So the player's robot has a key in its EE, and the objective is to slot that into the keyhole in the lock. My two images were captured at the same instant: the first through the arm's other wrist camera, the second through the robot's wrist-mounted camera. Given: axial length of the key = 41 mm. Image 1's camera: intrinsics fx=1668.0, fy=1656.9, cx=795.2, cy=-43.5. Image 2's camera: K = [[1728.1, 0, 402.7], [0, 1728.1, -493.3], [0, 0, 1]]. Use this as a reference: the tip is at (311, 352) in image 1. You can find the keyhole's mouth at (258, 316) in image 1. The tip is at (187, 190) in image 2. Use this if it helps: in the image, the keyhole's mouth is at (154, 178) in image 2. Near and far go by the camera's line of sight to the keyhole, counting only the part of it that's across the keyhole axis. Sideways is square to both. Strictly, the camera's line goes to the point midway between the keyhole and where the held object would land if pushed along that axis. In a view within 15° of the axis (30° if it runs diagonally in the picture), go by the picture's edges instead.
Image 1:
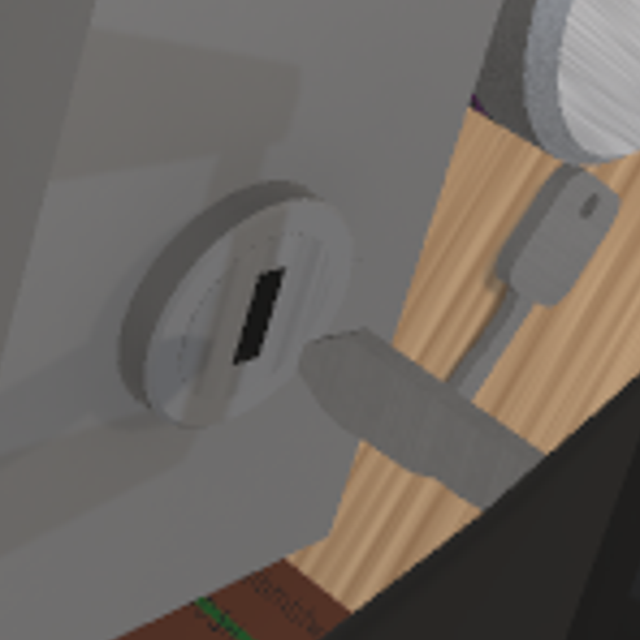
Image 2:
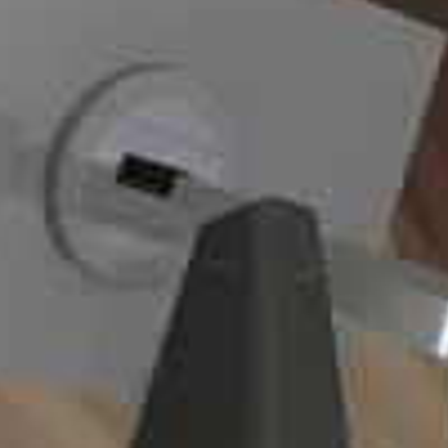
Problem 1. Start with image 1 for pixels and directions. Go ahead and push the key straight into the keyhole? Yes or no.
Yes. It's lined up and straight, so push it straight in.
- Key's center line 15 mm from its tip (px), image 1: (476, 473)
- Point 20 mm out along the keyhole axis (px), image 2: (289, 243)
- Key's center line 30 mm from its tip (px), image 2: (418, 299)
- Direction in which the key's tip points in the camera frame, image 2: [-0.61, 0.07, 0.79]
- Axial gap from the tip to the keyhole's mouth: 5.0 mm
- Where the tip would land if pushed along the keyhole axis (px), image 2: (156, 175)
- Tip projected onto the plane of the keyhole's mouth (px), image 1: (260, 316)
